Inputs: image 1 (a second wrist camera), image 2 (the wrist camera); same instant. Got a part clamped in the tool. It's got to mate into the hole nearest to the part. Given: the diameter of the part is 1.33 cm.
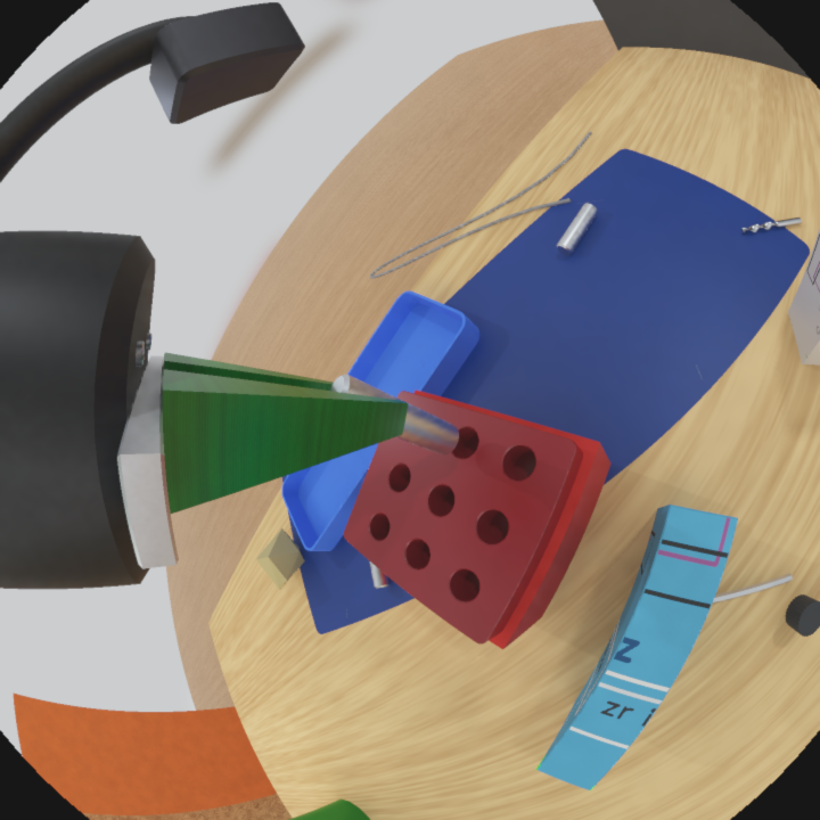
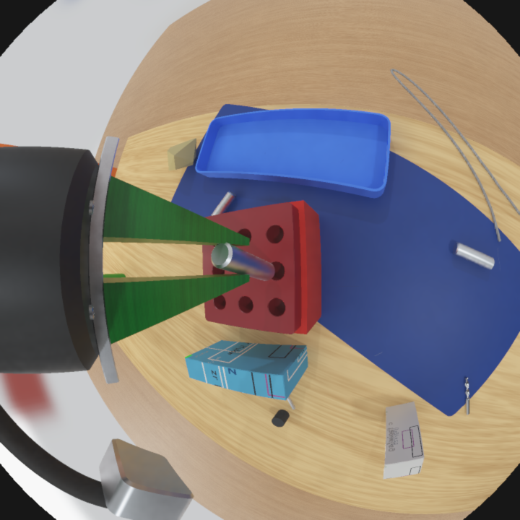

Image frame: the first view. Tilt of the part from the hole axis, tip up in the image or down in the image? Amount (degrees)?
0°
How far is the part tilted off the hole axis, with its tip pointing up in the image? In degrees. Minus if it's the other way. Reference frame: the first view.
0
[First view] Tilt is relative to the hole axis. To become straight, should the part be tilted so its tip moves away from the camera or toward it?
It should be tilted so its tip moves away from the camera.
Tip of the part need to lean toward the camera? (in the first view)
No
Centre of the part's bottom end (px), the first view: [448, 440]
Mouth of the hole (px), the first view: [463, 442]
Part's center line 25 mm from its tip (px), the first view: [402, 420]
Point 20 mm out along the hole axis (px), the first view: [438, 431]
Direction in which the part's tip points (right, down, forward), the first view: [0.75, 0.35, 0.56]
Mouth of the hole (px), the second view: [275, 271]
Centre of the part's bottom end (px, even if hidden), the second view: [266, 271]
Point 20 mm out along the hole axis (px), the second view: [263, 272]
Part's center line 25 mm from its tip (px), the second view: [249, 265]
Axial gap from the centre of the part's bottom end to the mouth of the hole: 11.1 mm
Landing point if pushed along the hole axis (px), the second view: [273, 271]
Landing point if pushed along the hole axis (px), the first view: [462, 446]
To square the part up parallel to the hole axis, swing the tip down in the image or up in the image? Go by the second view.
Up
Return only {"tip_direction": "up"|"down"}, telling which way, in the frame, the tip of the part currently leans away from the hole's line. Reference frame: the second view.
{"tip_direction": "down"}
